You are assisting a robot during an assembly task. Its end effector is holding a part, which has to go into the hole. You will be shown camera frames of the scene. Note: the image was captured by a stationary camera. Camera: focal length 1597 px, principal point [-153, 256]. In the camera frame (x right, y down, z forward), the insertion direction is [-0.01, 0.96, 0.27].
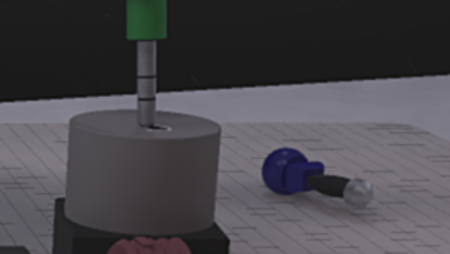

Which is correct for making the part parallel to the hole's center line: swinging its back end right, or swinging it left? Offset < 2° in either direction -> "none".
right
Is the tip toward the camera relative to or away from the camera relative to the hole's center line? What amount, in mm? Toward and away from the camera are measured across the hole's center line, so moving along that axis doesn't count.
Unclear from this view: probably between 8.0 mm toward and 4.0 mm away. A closer look or another angle would help.
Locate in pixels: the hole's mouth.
[157, 128]
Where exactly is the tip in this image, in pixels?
[146, 126]
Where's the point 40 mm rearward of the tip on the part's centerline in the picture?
[146, 8]
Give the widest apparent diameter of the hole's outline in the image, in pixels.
20 px
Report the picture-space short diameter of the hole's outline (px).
4 px
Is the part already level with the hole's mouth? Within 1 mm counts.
yes
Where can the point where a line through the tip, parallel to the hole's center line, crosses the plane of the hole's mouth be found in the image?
[146, 127]
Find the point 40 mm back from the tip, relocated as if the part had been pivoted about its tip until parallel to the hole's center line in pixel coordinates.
[154, 9]
